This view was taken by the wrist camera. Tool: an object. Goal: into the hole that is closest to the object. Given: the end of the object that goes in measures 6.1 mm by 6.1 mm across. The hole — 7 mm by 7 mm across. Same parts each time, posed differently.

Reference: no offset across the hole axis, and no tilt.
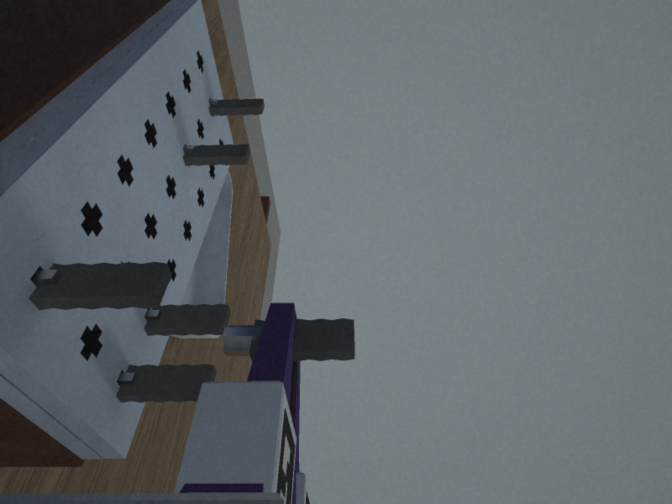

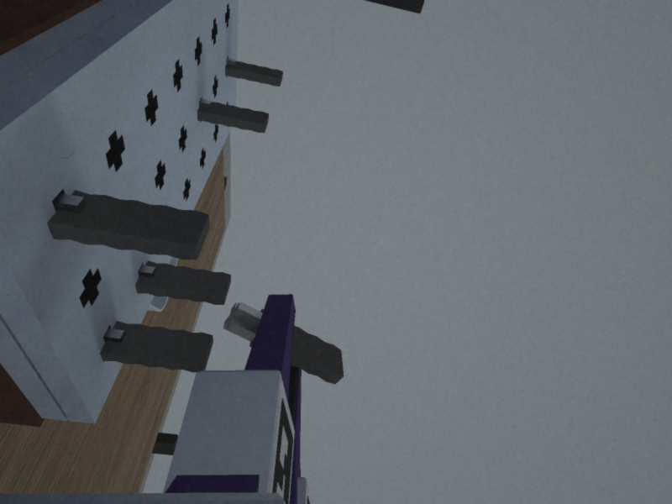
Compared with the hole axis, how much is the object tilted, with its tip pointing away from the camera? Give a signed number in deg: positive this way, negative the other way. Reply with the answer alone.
-20

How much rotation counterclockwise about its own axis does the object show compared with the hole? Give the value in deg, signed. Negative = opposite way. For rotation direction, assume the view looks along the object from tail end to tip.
-13
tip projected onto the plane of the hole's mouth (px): (94, 295)
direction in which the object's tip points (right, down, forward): [-0.79, -0.48, -0.37]

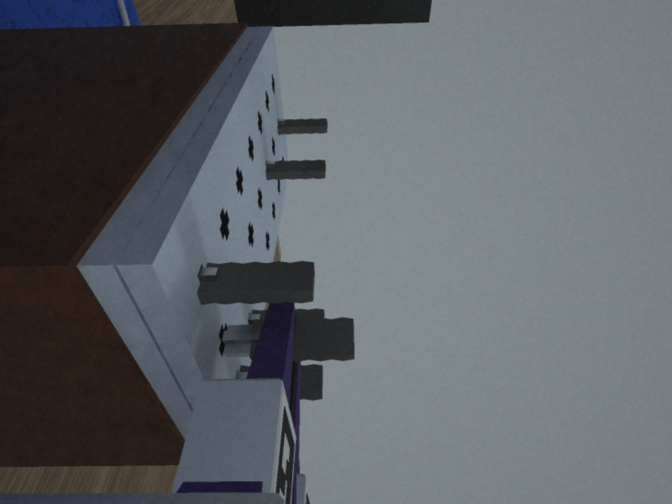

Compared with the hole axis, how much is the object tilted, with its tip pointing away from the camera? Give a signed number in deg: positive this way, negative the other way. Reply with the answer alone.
2

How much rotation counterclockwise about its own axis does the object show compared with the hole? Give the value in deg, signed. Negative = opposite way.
16
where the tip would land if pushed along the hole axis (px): (217, 341)
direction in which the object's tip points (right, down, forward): [-1.00, 0.03, 0.05]

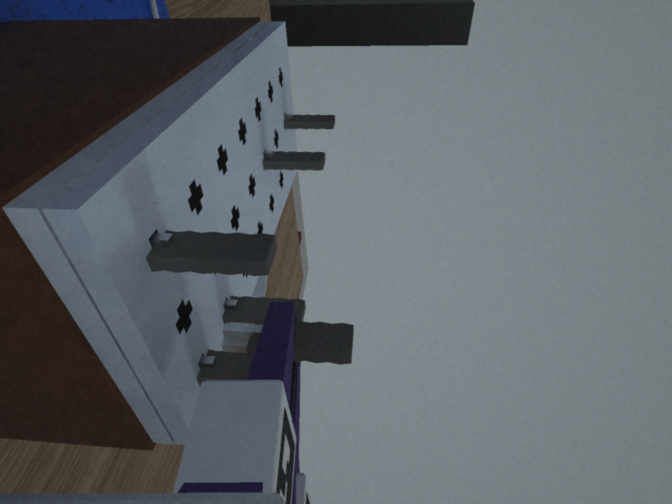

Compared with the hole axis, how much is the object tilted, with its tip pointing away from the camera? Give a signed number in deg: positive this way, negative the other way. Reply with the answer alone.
0

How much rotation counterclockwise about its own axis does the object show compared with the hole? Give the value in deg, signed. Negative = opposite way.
-1
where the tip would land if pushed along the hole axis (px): (185, 334)
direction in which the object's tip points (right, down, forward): [-1.00, -0.04, 0.09]

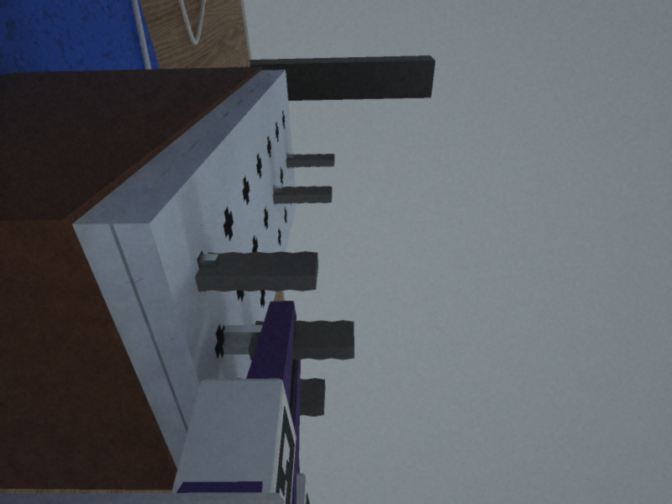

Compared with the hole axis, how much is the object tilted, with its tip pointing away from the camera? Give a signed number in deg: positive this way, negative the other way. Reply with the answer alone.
0

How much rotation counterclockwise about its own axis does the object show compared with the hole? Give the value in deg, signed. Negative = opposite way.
0
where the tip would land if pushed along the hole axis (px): (220, 339)
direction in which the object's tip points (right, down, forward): [-1.00, 0.01, 0.03]

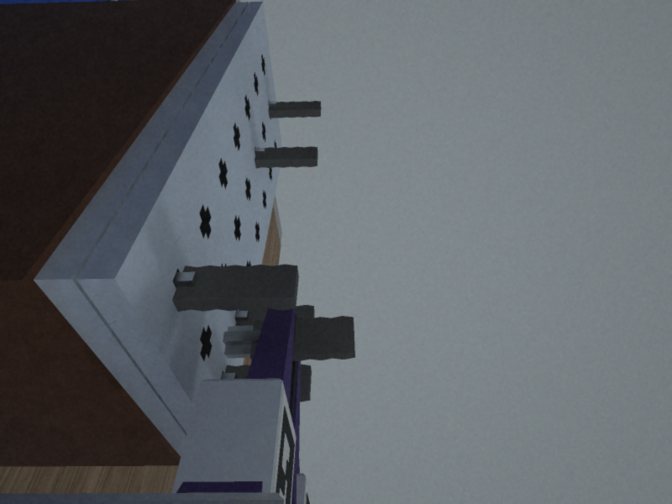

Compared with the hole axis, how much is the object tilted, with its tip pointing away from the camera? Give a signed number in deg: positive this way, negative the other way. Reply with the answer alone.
2

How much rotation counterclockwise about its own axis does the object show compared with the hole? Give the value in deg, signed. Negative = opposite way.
12
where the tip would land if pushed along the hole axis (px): (203, 342)
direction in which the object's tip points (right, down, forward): [-1.00, 0.05, 0.05]

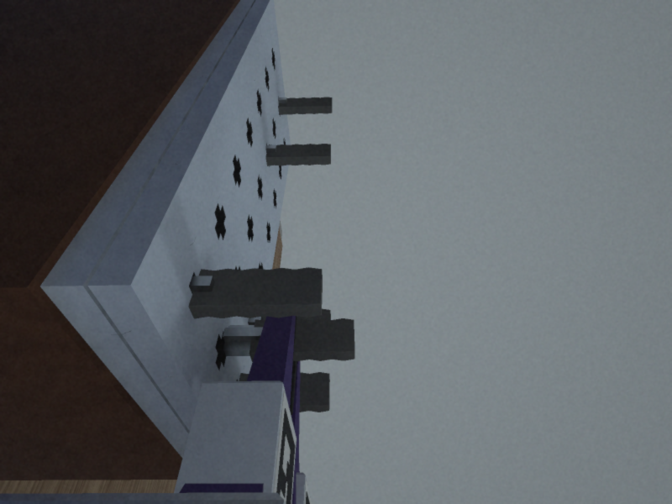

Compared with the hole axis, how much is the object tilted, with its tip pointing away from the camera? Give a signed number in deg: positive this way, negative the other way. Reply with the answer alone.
0

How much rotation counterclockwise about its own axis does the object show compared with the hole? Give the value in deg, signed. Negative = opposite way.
0
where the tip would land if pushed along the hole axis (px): (226, 340)
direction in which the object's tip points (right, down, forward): [-1.00, 0.02, 0.02]

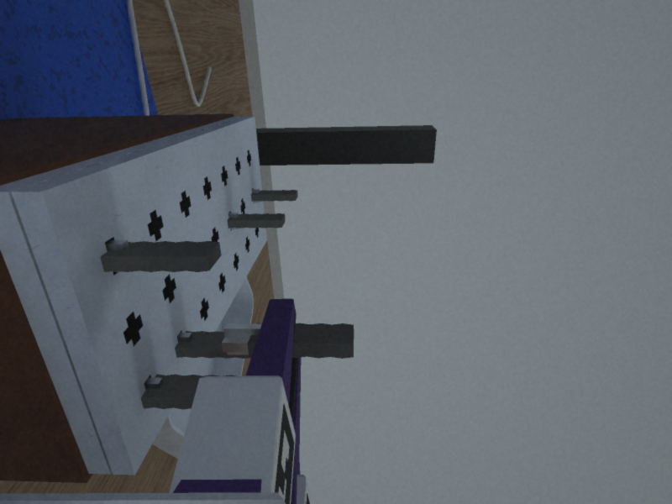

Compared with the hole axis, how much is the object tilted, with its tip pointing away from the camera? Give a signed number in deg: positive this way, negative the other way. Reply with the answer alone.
0

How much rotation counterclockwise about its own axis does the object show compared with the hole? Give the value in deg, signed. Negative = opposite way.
-4
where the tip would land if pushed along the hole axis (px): (122, 338)
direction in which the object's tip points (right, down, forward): [-1.00, 0.00, 0.05]
